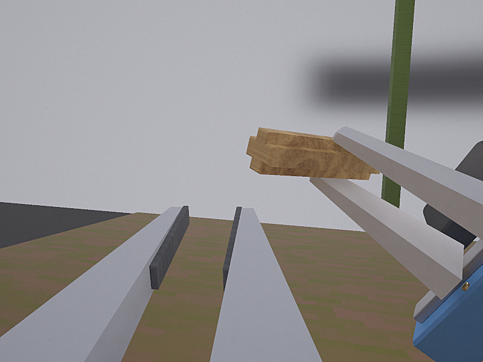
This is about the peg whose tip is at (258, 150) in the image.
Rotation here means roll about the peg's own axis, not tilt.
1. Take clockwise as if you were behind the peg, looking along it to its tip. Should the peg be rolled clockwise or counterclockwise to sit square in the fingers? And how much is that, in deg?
Counterclockwise, 19 degrees
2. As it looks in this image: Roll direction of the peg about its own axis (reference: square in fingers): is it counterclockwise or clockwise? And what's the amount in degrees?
Counterclockwise, 19 degrees
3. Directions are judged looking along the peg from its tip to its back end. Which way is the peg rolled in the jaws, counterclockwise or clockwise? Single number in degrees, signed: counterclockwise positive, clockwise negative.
+19
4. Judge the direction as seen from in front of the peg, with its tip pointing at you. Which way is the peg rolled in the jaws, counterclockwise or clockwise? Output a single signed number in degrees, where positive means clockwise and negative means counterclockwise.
-19
